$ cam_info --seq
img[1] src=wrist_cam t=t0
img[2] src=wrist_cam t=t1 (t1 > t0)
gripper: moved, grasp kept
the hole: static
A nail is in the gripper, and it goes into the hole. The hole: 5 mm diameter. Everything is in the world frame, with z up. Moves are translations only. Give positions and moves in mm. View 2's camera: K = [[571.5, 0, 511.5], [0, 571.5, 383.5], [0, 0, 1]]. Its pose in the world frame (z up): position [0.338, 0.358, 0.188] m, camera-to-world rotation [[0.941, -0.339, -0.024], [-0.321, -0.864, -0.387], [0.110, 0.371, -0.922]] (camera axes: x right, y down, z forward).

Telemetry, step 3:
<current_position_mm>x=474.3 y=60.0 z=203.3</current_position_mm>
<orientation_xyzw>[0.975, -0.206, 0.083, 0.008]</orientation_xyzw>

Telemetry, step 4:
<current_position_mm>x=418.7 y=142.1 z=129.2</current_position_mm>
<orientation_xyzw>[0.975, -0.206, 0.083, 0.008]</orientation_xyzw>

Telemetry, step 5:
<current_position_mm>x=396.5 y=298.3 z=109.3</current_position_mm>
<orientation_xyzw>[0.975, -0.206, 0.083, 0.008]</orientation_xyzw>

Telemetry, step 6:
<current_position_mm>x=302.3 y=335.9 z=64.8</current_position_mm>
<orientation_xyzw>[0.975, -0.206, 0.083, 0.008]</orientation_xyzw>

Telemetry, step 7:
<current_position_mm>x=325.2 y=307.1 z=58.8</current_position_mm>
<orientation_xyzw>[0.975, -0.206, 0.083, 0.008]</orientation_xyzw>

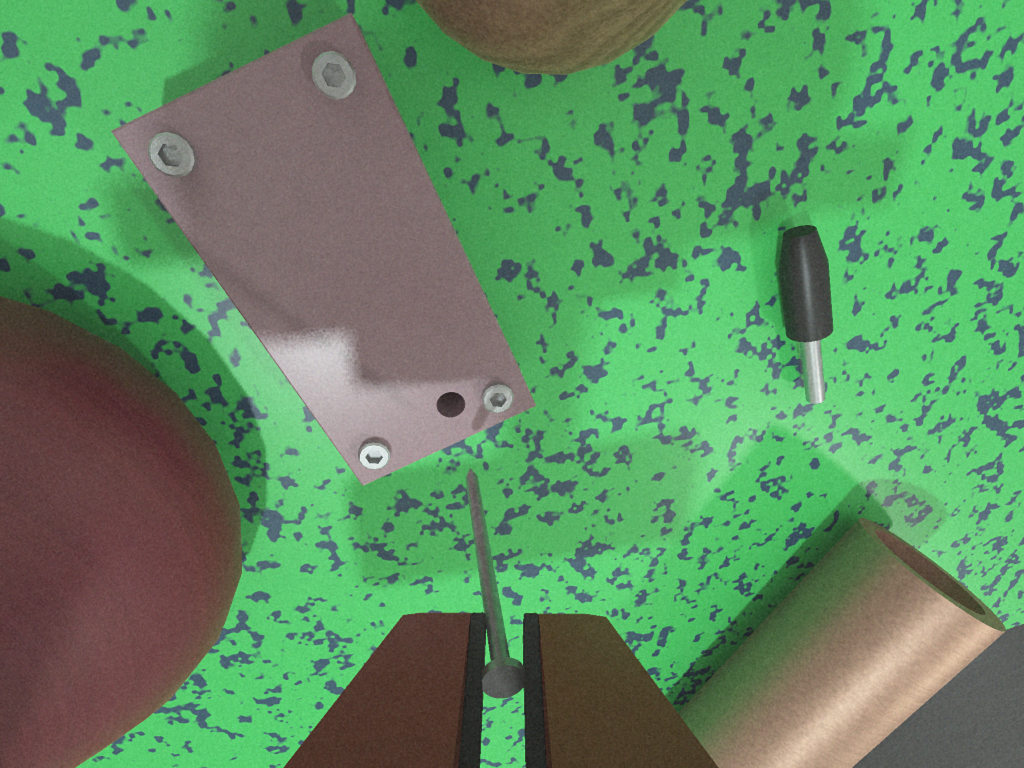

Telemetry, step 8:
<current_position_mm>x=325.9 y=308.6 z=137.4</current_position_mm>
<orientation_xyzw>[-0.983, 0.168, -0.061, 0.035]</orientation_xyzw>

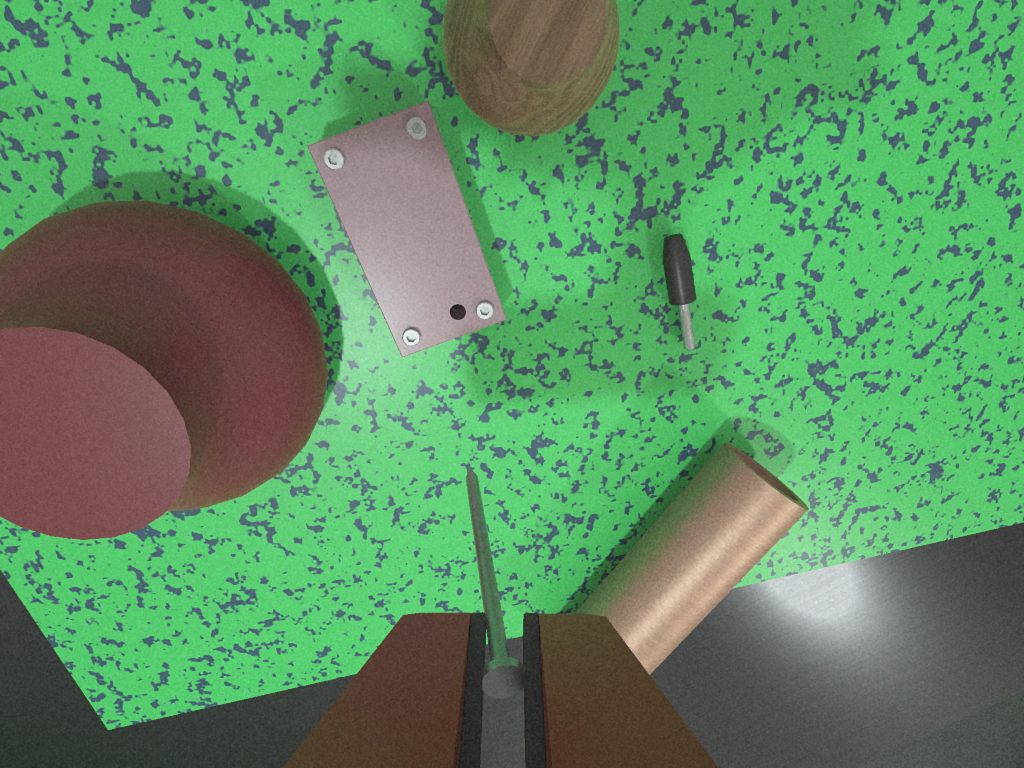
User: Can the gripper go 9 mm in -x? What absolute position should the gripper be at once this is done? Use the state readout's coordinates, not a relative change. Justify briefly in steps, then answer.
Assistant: Now at x=325.9 y=308.6 z=137.4
Move by x=-9.0 y=0.0 z=0.0
x: 325.9 - 9.0 = 316.9
y: 308.6 + 0.0 = 308.6
z: 137.4 + 0.0 = 137.4
Final answer: x=316.9 y=308.6 z=137.4

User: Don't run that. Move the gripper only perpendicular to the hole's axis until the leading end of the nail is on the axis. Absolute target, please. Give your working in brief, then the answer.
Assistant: Now at x=325.9 y=308.6 z=137.4
Move by x=1.4 y=4.1 z=0.0
x: 325.9 + 1.4 = 327.3
y: 308.6 + 4.1 = 312.7
z: 137.4 + 0.0 = 137.4
Final answer: x=327.3 y=312.7 z=137.4
